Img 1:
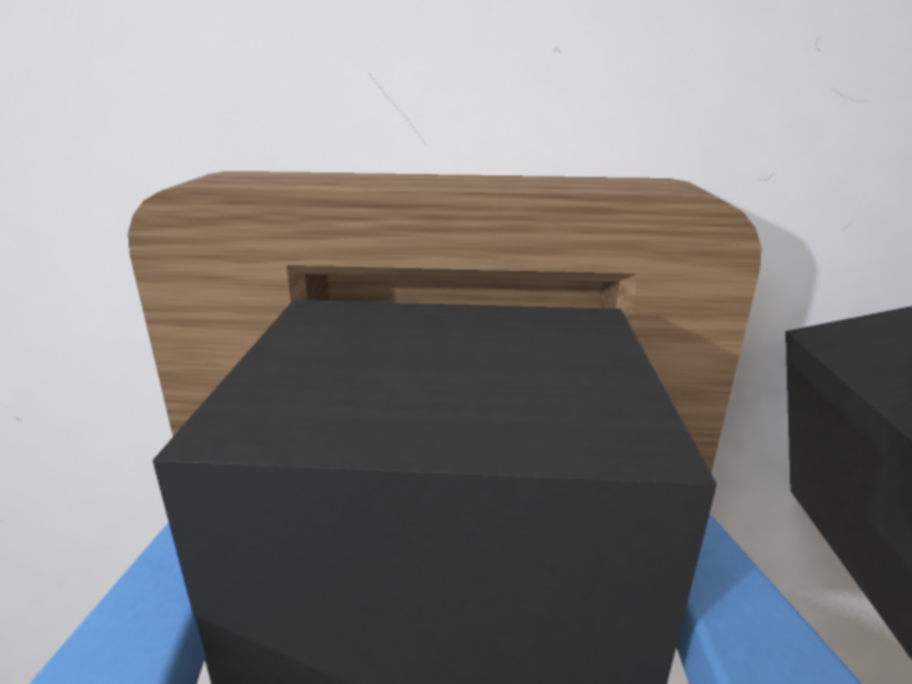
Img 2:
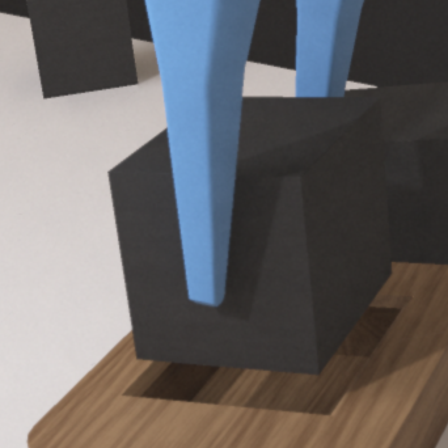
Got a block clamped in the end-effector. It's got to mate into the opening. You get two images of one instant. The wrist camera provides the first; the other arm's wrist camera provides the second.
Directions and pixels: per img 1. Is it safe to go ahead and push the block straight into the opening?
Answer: Yes. It's lined up and straight, so push it straight in.
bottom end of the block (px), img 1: [454, 415]
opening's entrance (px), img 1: [458, 394]
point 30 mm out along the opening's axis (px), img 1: [444, 525]
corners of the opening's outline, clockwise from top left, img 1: [300, 278], [622, 286], [593, 495], [323, 484]
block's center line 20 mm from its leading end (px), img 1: [444, 504]
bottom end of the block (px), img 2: [269, 314]
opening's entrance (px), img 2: [273, 343]
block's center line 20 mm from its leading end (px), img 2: [259, 219]
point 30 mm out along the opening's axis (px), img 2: [258, 202]
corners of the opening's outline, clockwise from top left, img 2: [230, 289], [401, 299], [326, 409], [134, 391]
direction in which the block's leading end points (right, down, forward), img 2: [0.11, 0.90, 0.41]
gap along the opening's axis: 6.5 mm
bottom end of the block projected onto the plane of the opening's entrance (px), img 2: [273, 344]
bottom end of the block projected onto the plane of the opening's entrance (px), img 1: [456, 394]
